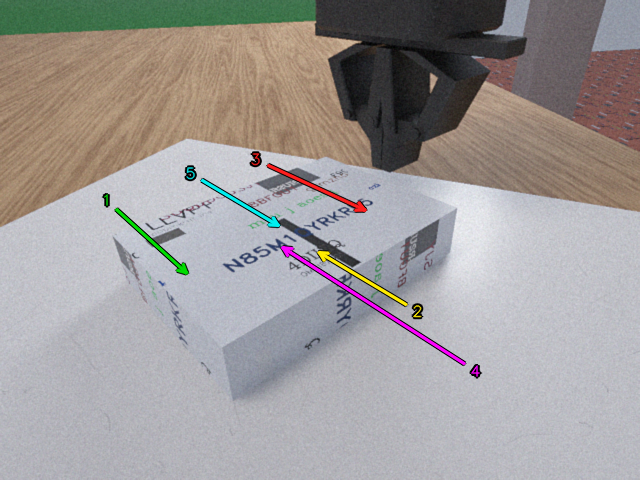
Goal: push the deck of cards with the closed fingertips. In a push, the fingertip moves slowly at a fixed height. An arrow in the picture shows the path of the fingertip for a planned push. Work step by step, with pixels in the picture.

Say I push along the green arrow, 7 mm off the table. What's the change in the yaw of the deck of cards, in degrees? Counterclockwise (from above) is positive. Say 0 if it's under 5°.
Center of mass: [292, 244]
Path: [116, 209] to [186, 272]
Looking along the push, its line passes 34 mm right of the center of mass.
Pushing on the right turns it counterclockwise.
Answer: 26
